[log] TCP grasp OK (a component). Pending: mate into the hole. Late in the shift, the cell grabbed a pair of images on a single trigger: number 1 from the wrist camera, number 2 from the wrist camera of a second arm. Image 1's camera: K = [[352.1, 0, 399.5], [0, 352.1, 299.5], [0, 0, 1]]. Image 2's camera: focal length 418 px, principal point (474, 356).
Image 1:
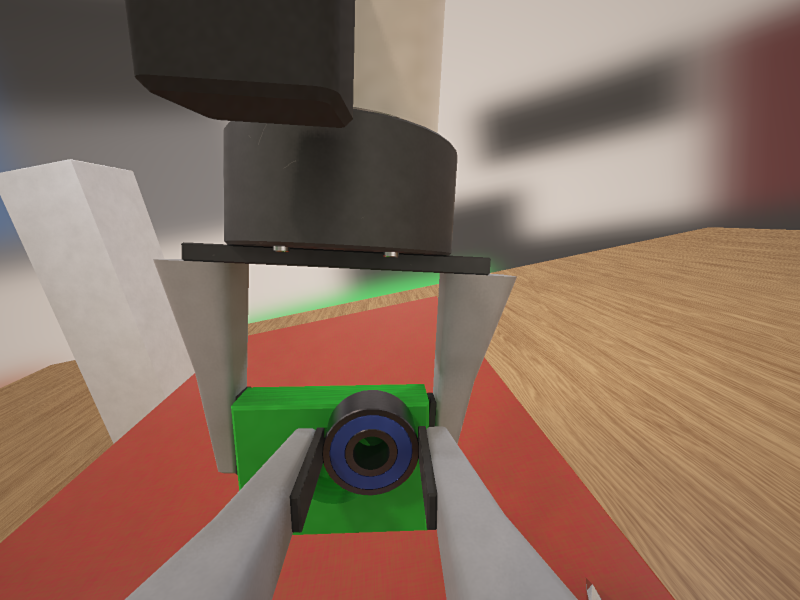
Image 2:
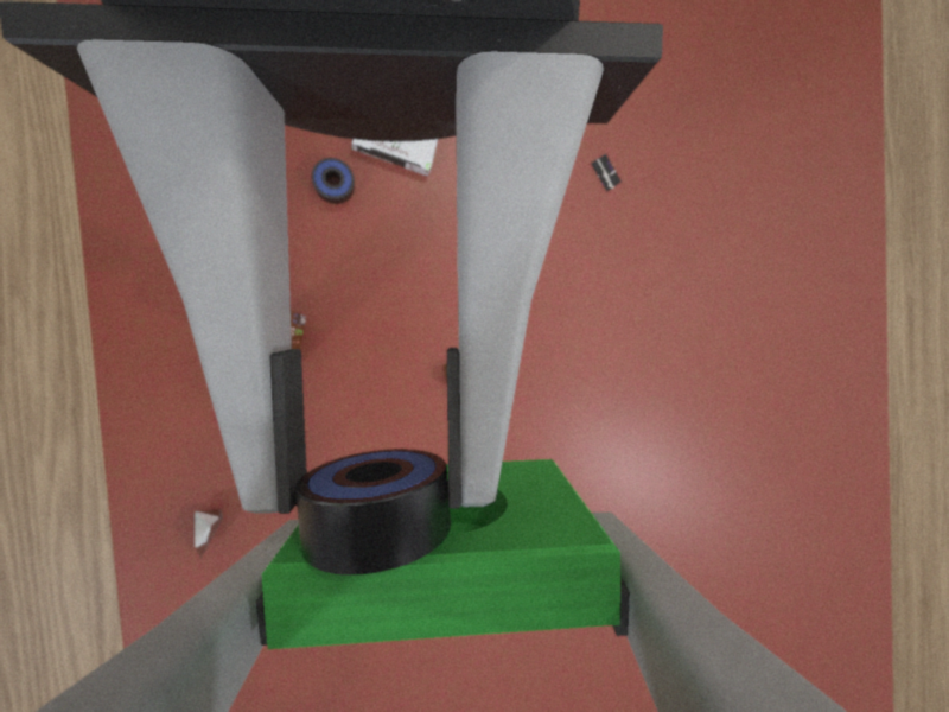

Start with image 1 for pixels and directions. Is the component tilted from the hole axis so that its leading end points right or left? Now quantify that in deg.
left, 2 deg
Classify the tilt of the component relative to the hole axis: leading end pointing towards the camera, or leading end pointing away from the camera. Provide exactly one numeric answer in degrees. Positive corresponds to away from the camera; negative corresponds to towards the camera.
0
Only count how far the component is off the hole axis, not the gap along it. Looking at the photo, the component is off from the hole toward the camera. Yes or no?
Yes
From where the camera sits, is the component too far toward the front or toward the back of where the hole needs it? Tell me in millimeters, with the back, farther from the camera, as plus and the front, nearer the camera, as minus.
-16 mm
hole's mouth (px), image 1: (333, 466)
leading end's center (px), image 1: (371, 430)
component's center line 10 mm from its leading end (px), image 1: (371, 448)
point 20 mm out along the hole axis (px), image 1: (323, 510)
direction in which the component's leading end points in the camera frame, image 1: [-0.08, -0.19, 0.98]
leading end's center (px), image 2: (379, 530)
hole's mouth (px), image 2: (445, 503)
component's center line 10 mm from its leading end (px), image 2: (375, 483)
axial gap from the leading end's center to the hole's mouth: 1 mm
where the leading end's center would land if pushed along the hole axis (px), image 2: (379, 536)
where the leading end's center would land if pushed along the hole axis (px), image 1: (371, 428)
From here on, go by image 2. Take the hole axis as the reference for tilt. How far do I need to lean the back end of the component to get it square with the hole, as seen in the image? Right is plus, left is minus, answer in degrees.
2°
